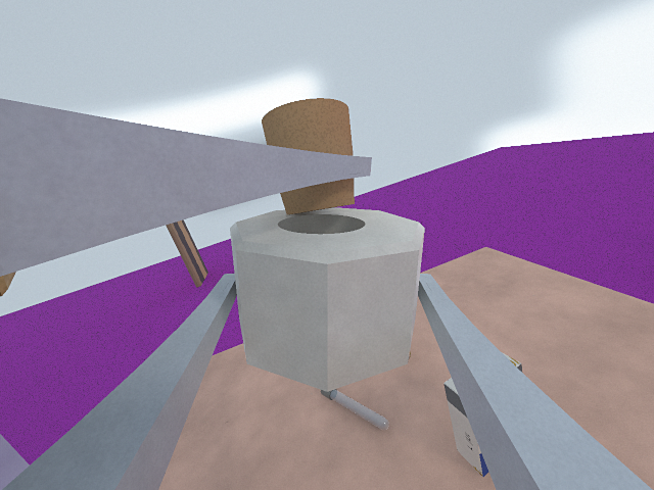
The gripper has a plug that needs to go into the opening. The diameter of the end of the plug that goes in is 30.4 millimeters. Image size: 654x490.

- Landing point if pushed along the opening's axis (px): (320, 217)
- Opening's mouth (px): (321, 222)
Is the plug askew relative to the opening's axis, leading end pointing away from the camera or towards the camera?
Towards
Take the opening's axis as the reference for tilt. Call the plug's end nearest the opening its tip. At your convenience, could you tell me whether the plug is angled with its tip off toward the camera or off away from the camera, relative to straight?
Toward
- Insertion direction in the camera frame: [0.00, 0.96, 0.28]
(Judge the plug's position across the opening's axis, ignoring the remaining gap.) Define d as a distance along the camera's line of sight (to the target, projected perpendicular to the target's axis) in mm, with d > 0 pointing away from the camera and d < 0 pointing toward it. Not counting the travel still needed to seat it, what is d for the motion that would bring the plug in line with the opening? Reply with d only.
-8.5
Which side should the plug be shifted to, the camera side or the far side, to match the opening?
The camera side, 8.5 mm.
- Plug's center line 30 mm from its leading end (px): (307, 129)
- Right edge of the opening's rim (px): (364, 222)
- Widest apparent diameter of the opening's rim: 87 px
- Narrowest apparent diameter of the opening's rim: 20 px
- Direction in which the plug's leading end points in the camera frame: [0.16, 0.98, 0.10]
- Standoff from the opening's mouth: 3.2 mm
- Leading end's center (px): (320, 209)
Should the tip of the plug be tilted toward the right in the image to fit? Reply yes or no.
no
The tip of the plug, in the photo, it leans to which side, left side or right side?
right
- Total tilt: 14 degrees
